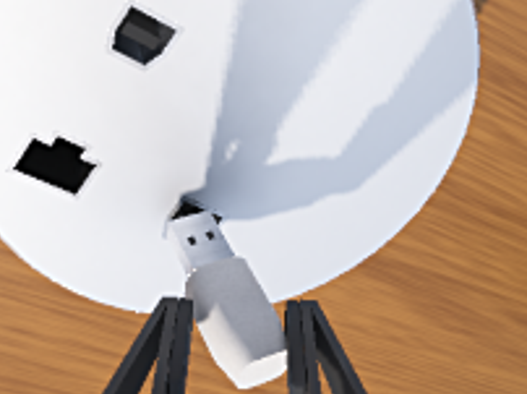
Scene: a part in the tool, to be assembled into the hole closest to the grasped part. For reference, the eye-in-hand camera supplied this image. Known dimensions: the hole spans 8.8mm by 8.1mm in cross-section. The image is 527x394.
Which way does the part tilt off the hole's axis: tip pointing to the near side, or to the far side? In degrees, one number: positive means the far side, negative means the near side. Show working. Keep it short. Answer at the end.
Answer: If it were straight, the part would be seen about 39° from end-on
It's seen about 55° from end-on
Its tail end leans 55 - 39 = 16° to the far side, so its tip points to the near side
Final answer: -16
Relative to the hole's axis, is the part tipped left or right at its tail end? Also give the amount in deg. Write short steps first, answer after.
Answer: Tip at (187, 228)
30 mm back along its center line: (259, 361)
If it were straight, that would be at (219, 345)
The difference has a component of 34.5 px right
At about 6.33 px/mm, that's 34.5 / 6.33 = 5.5 mm
Its tail end leans asin(5.5 / 30) = 11° that way, so its tip points left
Final answer: Right, 11°
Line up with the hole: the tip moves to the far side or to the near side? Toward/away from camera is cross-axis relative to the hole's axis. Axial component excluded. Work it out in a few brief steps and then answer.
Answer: Tip at (187, 228), hole at (192, 224)
Gap along the axis ≈ 3.4 mm
Pushed straight in, it lands at (184, 217)
Its miss has a component of 9.9 px to the near side
Scale that way ≈ 4.21 px/mm
Offset = 9.9 / 4.21 = 2.4 mm
Final answer: Far side
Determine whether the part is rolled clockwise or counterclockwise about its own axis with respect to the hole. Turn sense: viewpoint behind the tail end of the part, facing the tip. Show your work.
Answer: Across its tip, its midline runs from (166, 233) to (207, 222)
Matched to the hole, that would run from (170, 225) to (203, 231)
So it's rolled about 33° counterclockwise
Final answer: Counterclockwise
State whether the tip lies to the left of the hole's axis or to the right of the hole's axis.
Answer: Left
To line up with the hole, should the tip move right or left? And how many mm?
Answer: Right, 1.0 mm
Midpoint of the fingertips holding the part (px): (238, 313)
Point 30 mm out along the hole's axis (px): (224, 338)
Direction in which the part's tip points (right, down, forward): [-0.44, -0.67, 0.60]
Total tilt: 19°
